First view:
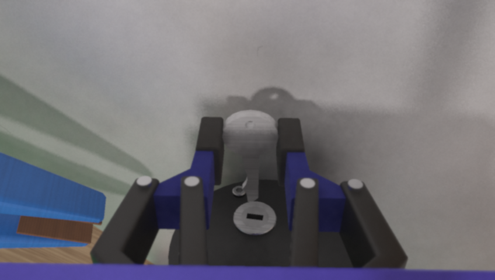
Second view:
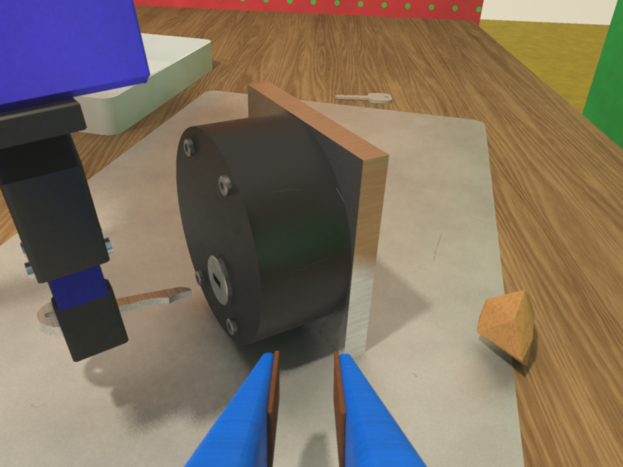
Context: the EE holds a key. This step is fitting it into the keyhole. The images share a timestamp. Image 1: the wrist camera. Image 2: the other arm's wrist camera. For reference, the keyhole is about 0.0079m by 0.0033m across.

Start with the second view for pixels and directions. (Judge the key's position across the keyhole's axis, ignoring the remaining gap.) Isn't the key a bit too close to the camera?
Yes

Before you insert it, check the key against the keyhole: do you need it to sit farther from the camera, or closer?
Farther

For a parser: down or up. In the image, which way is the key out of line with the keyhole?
down

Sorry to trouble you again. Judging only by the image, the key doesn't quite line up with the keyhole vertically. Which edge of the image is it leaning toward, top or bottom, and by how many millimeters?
Bottom, 1 mm

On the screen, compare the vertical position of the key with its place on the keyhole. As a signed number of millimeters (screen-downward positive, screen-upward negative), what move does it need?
-1 mm

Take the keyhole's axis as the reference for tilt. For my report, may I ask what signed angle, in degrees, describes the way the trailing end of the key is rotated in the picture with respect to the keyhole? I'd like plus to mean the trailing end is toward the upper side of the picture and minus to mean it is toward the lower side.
+5°

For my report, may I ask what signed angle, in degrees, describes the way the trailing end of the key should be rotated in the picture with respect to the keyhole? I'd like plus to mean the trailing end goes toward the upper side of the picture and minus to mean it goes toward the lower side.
-5°

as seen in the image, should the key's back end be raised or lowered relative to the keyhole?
it should be lowered.

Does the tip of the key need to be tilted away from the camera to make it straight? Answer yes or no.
no

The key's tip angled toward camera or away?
away
